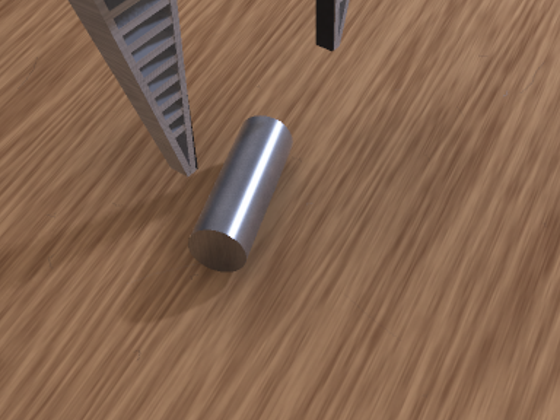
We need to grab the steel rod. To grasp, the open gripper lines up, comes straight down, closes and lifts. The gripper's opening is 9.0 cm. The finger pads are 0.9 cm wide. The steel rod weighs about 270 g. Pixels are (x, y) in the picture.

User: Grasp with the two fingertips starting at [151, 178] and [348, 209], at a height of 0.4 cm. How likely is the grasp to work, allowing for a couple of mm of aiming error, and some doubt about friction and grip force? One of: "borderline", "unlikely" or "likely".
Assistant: likely
